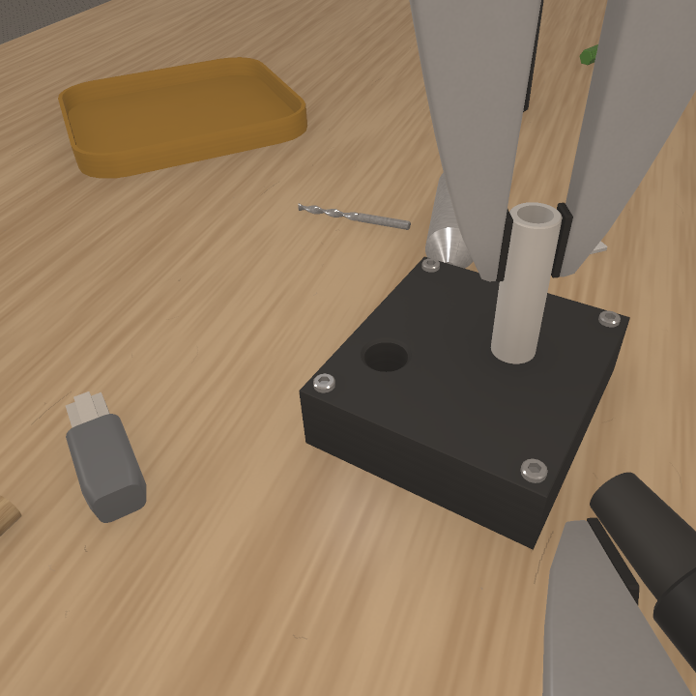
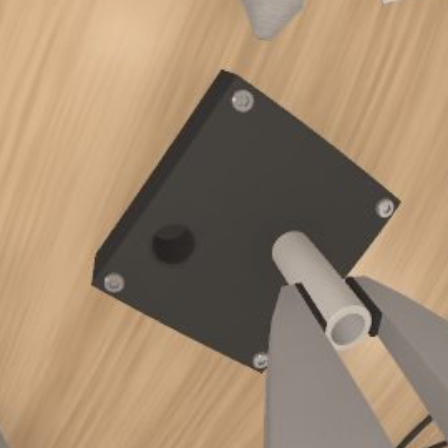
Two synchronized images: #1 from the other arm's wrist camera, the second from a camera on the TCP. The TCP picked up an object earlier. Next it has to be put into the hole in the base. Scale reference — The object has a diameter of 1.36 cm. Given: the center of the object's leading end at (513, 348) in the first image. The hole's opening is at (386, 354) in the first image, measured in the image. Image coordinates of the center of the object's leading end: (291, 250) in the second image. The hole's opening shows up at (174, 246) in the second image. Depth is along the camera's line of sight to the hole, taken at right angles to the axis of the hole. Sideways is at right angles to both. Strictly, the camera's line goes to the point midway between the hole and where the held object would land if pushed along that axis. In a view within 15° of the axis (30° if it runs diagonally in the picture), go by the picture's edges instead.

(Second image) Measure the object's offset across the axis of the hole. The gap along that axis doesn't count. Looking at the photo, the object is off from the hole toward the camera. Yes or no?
No

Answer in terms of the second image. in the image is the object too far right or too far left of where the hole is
too far right

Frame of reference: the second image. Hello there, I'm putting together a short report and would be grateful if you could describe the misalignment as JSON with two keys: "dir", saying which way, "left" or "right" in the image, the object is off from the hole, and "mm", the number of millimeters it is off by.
{"dir": "right", "mm": 34}

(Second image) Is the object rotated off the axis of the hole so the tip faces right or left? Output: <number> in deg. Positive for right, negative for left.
0
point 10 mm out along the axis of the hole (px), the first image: (385, 329)
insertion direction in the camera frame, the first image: [0.04, 0.76, 0.65]
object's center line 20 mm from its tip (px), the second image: (312, 278)
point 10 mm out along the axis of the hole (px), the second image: (177, 260)
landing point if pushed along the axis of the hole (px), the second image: (289, 248)
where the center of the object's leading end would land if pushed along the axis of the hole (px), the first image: (512, 352)

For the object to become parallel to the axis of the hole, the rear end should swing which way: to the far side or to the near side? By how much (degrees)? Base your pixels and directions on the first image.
0°
